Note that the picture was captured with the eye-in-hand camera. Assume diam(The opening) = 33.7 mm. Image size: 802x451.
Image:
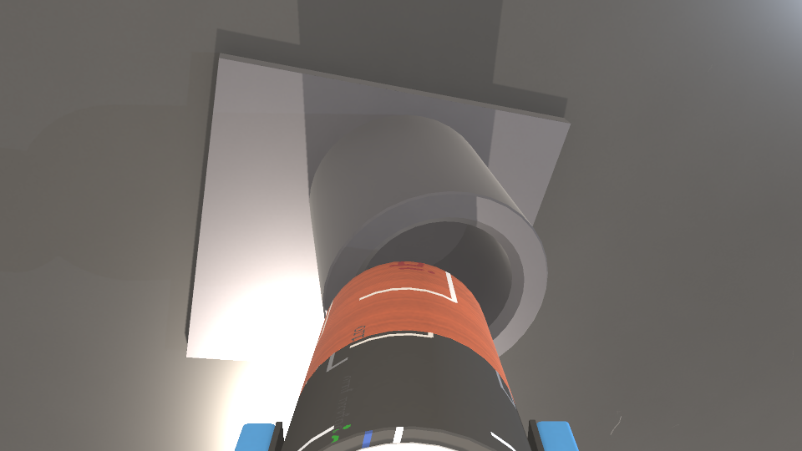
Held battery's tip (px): [404, 340]
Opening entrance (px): [438, 296]
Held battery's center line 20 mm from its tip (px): [405, 387]
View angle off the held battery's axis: 23°
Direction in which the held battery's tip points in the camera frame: [0.00, -0.22, 0.98]
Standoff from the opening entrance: 0.8 cm
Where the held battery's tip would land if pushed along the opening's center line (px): [397, 314]
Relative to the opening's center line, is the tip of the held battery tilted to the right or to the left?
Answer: Right
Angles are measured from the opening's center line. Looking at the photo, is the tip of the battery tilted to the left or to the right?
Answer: To the right.
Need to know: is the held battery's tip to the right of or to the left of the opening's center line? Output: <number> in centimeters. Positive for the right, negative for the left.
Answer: -1.0
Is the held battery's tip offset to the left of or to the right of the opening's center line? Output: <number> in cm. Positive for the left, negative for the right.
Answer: 1.0
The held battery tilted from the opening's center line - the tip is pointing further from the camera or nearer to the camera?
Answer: Further
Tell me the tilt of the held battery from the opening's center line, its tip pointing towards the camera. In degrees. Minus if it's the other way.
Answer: -19
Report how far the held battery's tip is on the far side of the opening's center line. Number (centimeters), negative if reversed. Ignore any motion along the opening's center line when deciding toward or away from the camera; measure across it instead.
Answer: 0.1
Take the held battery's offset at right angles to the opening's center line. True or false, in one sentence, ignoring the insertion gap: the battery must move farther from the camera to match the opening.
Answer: False, it must not move farther from the camera.
